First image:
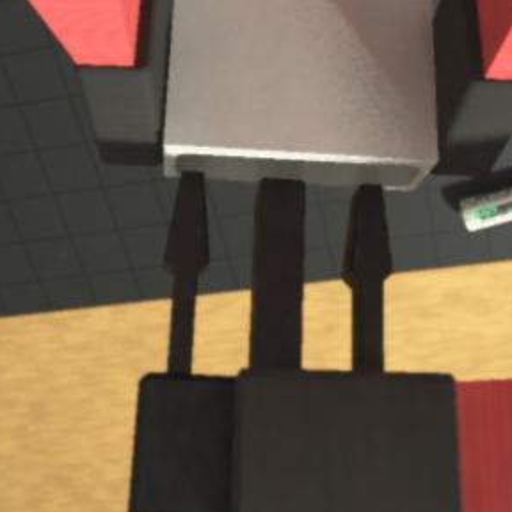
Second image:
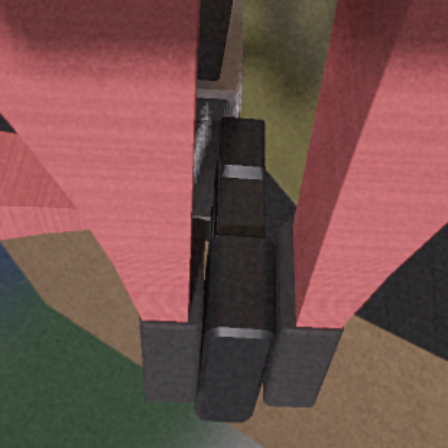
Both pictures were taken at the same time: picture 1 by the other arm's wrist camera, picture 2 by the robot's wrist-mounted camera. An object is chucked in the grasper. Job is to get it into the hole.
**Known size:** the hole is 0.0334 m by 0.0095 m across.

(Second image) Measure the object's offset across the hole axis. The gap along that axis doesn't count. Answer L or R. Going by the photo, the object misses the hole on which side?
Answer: R
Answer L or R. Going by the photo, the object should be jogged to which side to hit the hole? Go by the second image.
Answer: L
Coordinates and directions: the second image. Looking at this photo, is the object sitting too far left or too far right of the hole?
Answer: It's sitting too far right.
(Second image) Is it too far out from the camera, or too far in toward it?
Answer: Too far out from the camera, 1.8 mm.
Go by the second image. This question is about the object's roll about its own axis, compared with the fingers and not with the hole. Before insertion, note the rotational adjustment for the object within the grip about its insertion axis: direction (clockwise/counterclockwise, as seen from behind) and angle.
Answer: Counterclockwise, 2°
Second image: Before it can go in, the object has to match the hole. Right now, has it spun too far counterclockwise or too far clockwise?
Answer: clockwise
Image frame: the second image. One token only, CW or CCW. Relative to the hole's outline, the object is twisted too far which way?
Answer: CW
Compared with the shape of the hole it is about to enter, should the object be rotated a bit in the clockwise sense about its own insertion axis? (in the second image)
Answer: No
